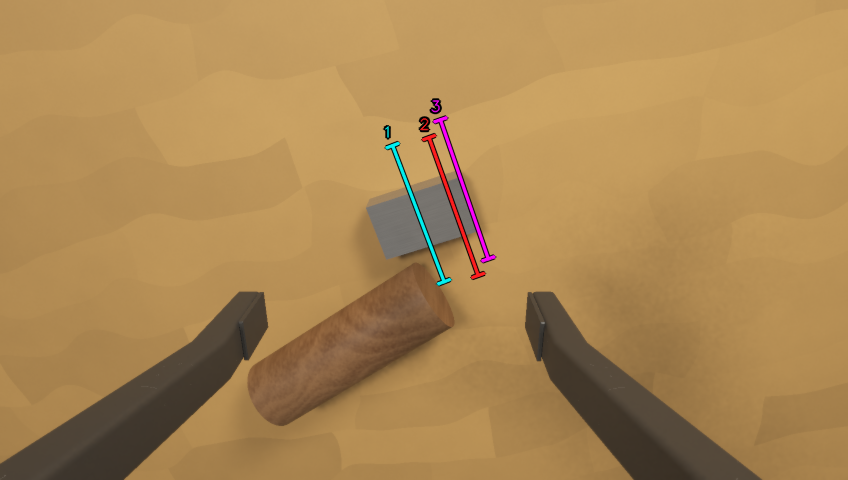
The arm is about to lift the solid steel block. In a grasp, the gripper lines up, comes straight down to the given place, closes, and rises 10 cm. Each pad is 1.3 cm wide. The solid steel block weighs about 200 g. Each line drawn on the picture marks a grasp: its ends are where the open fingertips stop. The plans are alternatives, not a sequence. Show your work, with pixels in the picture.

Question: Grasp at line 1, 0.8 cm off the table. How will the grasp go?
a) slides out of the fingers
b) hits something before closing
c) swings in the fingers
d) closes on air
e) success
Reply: Open fingertips: (392, 145) and (444, 281)
Way in: a finger hits the wooden rod at (435, 312).
Answer: b

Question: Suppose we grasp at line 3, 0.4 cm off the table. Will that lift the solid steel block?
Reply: Open fingertips: (440, 119) and (488, 258)
Way in: clear.
The fingers overlap it by 1.2 cm from their tips.
Width at the pads: 3.0 cm
Once gripped, the pads press on it head-on.
Weight: about 200 g
Center of mass: (422, 214), 2.4 cm horizontally from the middle of where it's gripped
The pads can hold that.
Answer: Yes.
